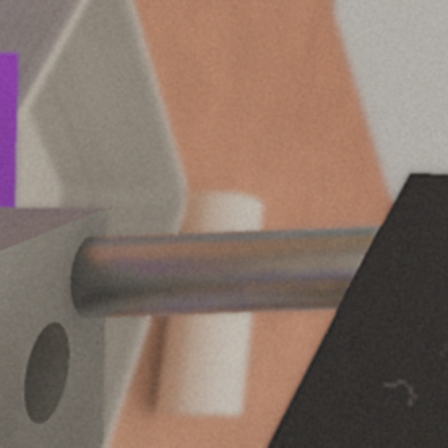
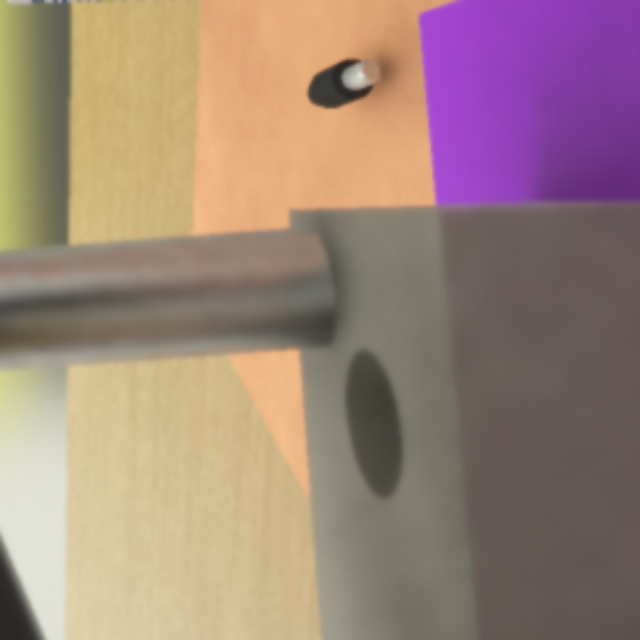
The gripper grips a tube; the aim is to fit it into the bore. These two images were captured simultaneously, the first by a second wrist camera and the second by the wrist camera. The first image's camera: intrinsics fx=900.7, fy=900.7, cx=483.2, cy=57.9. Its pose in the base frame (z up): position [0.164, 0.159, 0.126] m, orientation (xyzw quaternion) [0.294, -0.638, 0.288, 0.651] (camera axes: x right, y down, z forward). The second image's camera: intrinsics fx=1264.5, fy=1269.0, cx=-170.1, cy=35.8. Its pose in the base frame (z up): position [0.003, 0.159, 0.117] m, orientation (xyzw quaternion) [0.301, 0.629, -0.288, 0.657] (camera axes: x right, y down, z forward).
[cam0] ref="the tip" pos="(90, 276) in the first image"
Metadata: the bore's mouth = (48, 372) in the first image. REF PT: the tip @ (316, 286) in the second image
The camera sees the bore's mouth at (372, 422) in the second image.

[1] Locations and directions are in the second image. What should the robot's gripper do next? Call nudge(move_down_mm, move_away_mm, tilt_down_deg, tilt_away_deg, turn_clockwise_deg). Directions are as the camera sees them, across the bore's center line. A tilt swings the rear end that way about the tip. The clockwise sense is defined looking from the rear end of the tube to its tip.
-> nudge(9.4, -6.4, -3, -4, 0)
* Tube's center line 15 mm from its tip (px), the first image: (225, 272)
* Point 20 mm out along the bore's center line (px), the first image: (248, 374)
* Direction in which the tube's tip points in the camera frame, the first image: [-1.00, 0.04, 0.04]
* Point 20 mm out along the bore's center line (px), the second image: (75, 429)
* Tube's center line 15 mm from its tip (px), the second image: (112, 301)
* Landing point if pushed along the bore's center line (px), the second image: (323, 286)
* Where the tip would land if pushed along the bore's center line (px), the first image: (86, 276)
